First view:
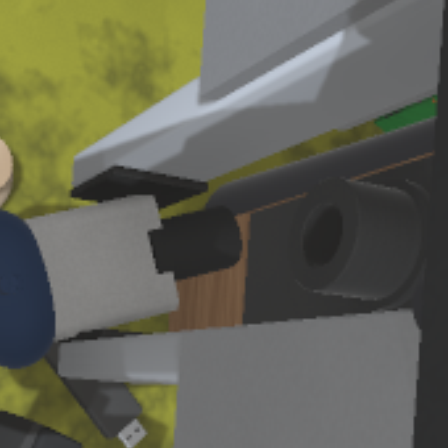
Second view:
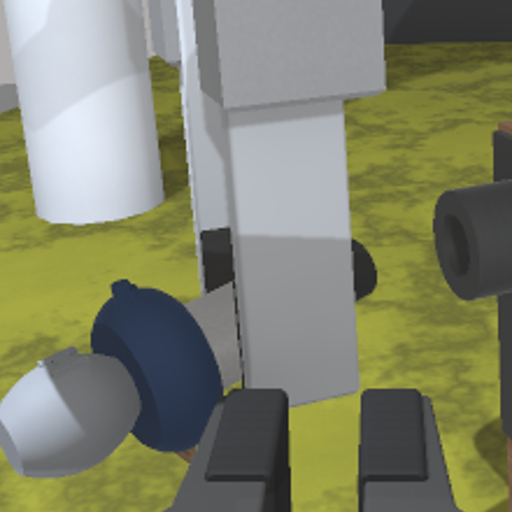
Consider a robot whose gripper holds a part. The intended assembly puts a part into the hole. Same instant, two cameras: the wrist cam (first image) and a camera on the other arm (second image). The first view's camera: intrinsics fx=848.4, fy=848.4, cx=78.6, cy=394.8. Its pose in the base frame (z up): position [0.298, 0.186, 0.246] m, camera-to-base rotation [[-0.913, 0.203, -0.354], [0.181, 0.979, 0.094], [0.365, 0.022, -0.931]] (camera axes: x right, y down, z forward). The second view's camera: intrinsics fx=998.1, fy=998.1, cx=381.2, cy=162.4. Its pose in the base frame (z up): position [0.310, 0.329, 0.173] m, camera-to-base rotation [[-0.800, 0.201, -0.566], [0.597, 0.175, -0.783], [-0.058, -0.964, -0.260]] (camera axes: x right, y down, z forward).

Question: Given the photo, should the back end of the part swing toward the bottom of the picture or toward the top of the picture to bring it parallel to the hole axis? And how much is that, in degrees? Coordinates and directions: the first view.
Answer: 20° up

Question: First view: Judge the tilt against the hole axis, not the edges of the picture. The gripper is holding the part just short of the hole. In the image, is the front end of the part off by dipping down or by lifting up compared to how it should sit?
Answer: up

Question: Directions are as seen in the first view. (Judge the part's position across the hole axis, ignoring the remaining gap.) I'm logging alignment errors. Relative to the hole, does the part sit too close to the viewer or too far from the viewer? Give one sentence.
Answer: It sits too close to the viewer.

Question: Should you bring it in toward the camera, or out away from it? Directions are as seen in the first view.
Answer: Out away from it

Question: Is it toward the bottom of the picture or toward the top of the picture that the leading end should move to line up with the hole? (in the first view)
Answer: up

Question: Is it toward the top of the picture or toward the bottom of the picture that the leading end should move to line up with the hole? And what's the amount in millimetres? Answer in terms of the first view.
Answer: 3 mm up

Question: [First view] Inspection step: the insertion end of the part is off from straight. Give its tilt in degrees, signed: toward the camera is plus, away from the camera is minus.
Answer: 3°
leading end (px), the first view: (227, 236)
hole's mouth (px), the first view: (321, 234)
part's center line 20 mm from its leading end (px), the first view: (132, 259)
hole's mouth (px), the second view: (455, 245)
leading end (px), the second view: (358, 265)
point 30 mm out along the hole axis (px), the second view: (317, 272)
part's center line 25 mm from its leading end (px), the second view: (253, 319)
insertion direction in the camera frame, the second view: [0.93, -0.15, 0.33]
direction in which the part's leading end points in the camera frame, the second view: [0.75, -0.33, 0.58]
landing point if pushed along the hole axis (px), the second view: (462, 245)
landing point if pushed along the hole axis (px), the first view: (323, 251)

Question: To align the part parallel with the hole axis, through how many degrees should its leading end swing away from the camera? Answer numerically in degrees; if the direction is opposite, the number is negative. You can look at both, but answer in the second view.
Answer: -15

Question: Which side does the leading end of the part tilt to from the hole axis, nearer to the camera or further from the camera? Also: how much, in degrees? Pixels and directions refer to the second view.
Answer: 15° further
